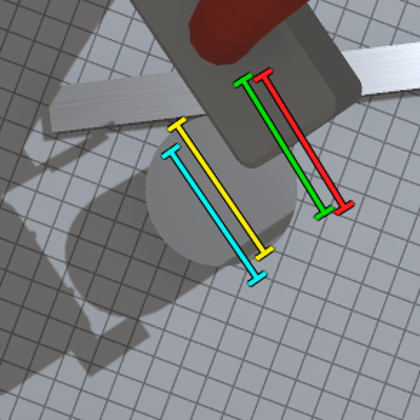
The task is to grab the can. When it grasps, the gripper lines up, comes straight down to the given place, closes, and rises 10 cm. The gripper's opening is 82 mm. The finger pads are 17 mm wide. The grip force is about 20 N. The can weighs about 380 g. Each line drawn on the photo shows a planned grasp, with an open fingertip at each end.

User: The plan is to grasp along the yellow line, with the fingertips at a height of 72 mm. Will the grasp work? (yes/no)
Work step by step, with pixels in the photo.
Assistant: Open fingertips: (176, 124) and (264, 253)
Way in: clear.
The fingers overlap it by 38 mm from their tips.
Width at the pads: 73 mm
Once gripped, the pads press on it head-on.
Weight: about 380 g
Center of mass: (223, 191), 1 mm horizontally from the middle of where it's gripped
The pads can hold that.
Answer: yes
